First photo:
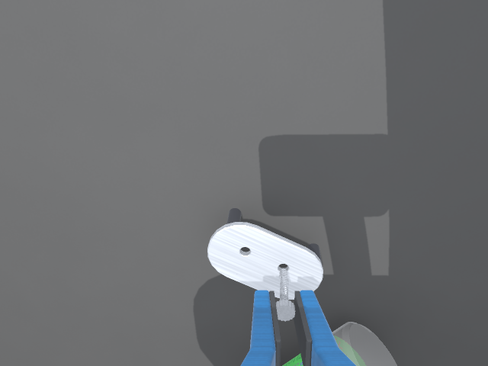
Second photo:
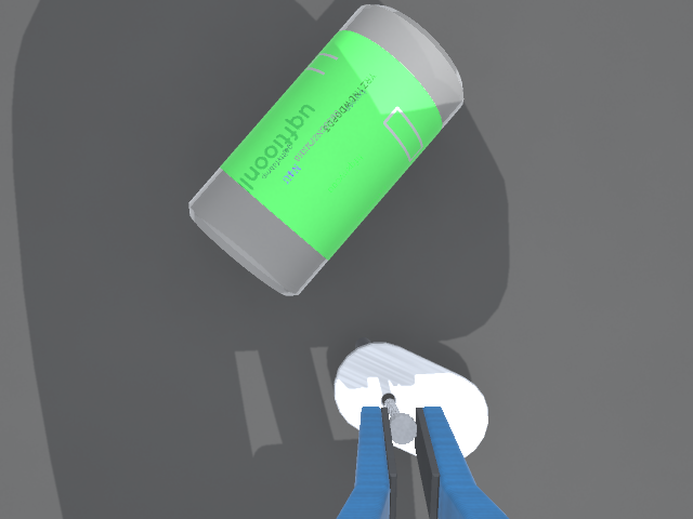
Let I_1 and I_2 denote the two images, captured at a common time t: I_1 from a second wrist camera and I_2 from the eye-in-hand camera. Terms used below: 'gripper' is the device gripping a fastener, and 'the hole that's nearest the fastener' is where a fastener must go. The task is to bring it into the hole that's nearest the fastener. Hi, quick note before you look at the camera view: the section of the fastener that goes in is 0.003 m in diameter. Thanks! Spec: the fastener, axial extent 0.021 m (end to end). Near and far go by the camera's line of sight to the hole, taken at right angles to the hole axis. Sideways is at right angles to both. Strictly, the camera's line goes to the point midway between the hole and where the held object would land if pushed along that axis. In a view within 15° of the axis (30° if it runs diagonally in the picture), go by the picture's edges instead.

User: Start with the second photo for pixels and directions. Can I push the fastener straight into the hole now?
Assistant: Yes. It's lined up and straight, so slide it straight in.
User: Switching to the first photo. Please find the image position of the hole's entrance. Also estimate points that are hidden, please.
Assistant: (283, 268)
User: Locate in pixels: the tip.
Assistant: (283, 271)
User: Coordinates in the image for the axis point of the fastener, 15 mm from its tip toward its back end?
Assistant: (284, 300)
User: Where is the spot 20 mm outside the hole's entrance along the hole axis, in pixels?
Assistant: (284, 307)
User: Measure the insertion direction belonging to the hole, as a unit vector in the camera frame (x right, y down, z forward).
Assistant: [0.07, -0.46, 0.88]
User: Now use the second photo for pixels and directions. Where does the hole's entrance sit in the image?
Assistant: (388, 400)
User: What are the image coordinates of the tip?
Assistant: (389, 403)
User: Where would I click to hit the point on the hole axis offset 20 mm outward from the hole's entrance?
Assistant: (400, 424)
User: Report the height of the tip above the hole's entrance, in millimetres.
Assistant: 2.1
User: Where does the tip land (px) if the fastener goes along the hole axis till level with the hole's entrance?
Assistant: (388, 401)
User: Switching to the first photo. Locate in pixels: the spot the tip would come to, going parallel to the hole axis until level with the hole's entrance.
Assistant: (283, 268)
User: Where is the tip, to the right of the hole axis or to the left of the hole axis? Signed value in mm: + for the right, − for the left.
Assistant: 0.0
